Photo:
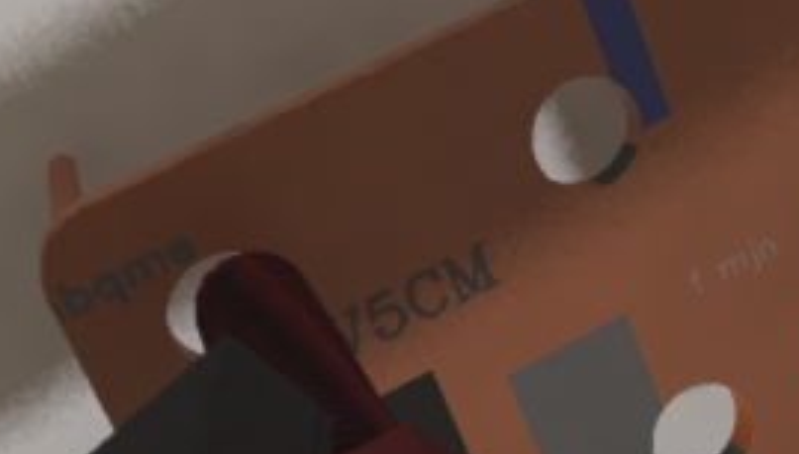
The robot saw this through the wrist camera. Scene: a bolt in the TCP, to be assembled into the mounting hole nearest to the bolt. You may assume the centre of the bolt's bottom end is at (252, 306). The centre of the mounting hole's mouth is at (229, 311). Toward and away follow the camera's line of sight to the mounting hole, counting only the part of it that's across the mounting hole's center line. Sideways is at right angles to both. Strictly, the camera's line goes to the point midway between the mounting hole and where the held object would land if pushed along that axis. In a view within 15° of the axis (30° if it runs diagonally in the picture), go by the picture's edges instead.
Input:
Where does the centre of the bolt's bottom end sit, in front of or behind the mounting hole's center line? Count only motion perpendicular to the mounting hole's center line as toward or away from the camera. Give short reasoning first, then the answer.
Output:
Leading end at (252, 306), mounting hole at (229, 311)
Gap along the axis ≈ 7.2 mm
Pushed straight in, it lands at (244, 289)
Its miss has a component of 13.8 px toward the viewer
Scale that way ≈ 6.83 px/mm
Offset = 13.8 / 6.83 = 2.0 mm
Answer: in front
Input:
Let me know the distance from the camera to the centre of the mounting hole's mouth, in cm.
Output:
18.6 cm
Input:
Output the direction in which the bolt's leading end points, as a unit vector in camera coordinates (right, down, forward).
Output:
[-0.23, -0.15, 0.96]
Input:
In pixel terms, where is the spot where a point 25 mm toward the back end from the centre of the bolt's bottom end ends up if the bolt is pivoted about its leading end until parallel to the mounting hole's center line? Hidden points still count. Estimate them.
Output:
(287, 377)
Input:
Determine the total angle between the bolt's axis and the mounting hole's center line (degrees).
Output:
1 deg
